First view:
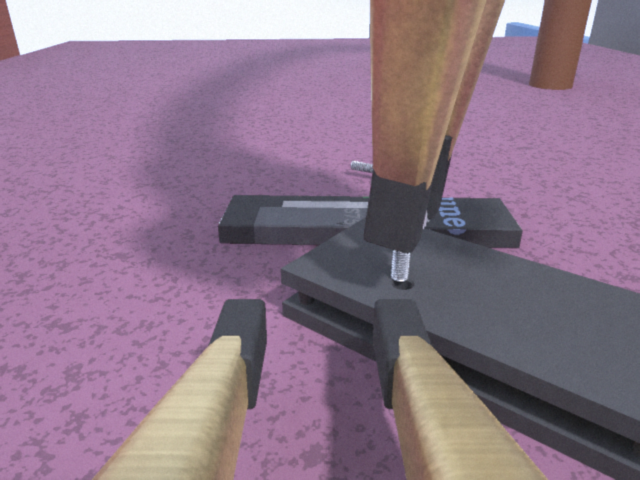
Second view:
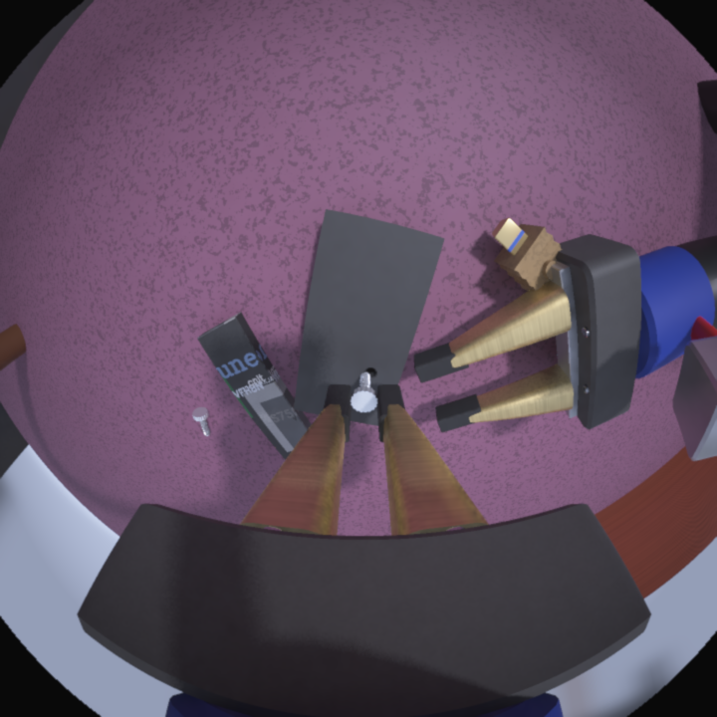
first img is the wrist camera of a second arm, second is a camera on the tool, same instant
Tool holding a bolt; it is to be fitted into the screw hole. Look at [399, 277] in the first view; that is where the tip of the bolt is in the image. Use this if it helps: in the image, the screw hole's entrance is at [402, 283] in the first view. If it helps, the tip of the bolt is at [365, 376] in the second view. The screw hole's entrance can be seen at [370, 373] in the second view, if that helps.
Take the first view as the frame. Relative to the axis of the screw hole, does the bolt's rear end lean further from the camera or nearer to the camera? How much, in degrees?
1° further

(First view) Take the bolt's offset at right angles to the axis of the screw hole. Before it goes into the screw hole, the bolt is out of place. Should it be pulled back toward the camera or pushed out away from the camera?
Pulled back

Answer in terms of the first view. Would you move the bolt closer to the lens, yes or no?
Yes
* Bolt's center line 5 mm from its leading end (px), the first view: [400, 262]
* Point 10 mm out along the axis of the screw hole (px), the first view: [405, 253]
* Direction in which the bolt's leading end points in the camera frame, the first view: [-0.01, 0.89, 0.45]
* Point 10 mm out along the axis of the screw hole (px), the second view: [370, 384]
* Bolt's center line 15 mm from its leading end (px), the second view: [364, 393]
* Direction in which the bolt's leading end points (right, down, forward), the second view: [0.03, -0.45, 0.89]
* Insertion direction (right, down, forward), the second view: [0.01, -0.45, 0.89]
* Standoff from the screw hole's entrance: 0.2 mm
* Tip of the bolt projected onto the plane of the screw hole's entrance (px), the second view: [365, 376]
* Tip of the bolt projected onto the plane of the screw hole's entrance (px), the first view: [399, 277]
